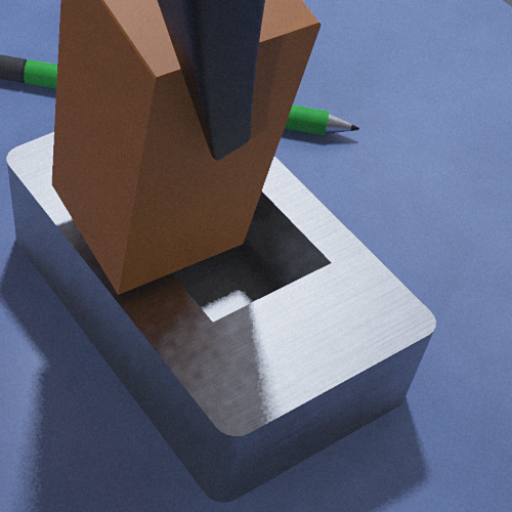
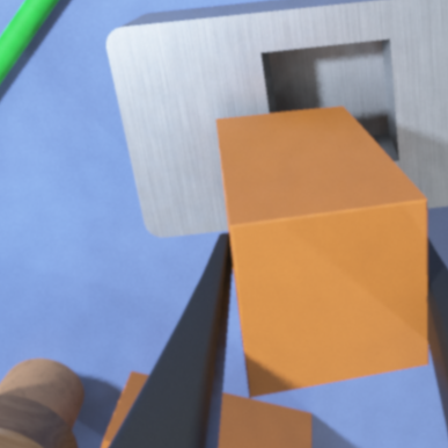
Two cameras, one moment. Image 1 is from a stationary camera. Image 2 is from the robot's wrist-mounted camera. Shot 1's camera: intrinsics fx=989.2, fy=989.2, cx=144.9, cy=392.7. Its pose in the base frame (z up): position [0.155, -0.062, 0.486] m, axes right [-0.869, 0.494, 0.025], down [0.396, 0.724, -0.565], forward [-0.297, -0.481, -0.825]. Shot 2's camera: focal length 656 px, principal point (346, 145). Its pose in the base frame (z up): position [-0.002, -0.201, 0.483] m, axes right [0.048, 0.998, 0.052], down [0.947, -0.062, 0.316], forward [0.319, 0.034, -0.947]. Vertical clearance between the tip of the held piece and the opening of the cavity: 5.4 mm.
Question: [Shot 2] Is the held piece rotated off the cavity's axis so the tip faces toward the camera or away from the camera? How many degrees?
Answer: away, 1 degree
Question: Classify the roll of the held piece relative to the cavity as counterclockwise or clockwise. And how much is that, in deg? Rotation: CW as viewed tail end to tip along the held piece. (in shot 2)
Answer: clockwise, 3 degrees
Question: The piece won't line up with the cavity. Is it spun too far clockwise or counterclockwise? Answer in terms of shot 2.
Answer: It's spun 3° too far clockwise.
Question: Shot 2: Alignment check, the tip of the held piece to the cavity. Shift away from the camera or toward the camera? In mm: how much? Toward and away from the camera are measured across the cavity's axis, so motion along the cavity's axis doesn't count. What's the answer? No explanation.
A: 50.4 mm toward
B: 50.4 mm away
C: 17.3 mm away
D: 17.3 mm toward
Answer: D
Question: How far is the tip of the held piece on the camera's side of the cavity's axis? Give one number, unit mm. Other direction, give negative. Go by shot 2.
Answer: -17.3
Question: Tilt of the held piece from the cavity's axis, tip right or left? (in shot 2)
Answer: left
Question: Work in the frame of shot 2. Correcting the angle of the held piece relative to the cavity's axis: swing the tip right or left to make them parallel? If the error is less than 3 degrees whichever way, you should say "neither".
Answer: right
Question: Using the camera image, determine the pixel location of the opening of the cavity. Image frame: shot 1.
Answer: (231, 244)
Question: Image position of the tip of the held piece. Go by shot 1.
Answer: (146, 215)
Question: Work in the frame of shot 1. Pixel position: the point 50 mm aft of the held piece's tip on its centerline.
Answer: (175, 68)
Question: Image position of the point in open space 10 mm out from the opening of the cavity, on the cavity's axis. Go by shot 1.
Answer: (235, 216)
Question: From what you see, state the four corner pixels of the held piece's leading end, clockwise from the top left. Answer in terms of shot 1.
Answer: (51, 185), (173, 141), (242, 244), (117, 295)
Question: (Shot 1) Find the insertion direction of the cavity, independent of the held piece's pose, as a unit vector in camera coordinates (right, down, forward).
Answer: [-0.03, 0.56, 0.82]
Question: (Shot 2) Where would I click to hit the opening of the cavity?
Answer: (332, 108)
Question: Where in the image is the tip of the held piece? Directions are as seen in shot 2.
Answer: (285, 172)
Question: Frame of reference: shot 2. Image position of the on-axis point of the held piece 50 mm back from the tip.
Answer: (316, 249)
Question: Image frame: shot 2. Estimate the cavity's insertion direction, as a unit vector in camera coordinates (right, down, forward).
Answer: [-0.05, -0.32, 0.95]
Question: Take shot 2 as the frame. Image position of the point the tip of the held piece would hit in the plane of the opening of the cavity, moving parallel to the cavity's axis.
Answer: (285, 165)
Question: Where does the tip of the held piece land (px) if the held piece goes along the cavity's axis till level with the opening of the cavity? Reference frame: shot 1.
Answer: (146, 230)
